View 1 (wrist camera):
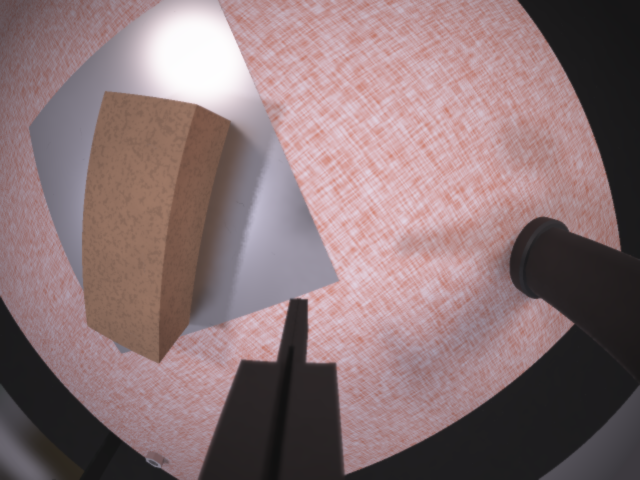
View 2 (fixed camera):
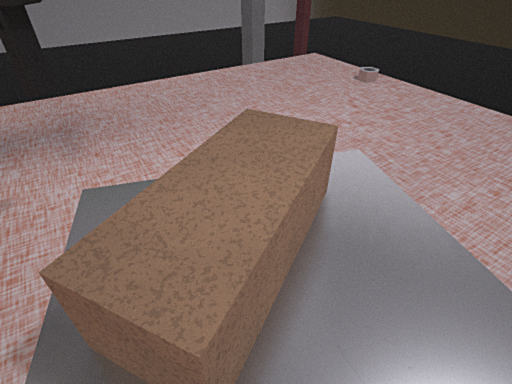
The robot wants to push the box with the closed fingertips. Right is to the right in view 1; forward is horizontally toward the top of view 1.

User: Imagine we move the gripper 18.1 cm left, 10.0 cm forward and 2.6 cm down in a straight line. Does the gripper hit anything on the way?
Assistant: No.
